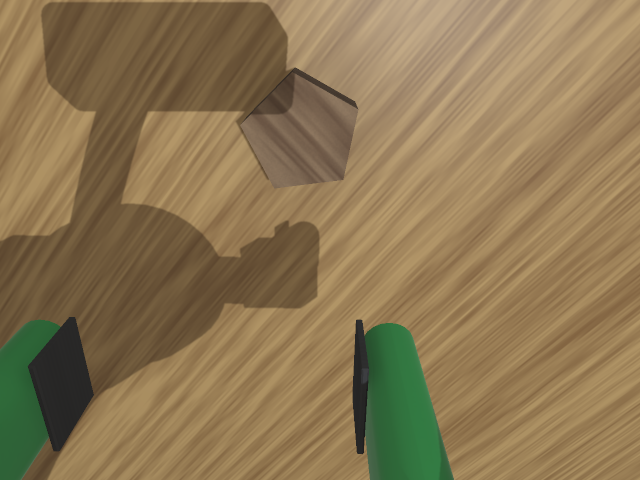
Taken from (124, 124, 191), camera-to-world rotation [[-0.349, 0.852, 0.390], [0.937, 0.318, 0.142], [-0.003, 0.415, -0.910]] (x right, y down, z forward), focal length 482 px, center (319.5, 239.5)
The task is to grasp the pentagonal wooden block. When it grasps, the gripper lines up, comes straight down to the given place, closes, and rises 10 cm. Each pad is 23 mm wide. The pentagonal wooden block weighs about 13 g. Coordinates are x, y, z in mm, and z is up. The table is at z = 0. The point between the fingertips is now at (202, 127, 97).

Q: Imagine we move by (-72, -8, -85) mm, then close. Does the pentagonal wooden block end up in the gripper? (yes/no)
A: no
